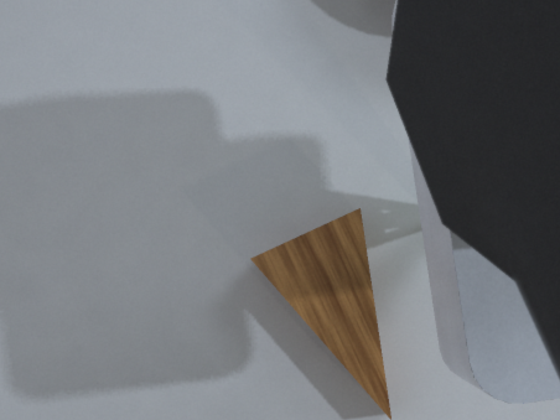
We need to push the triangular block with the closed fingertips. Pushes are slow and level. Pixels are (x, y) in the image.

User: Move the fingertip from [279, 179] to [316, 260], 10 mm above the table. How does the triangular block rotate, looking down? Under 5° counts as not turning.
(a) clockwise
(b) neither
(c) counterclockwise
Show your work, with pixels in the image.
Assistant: In the image, it goes mostly down.
The center of mass is at [334, 295].
The push's line passes through the center of mass.
Pushing down, through the center of mass, slides it with almost no turn.
Answer: b
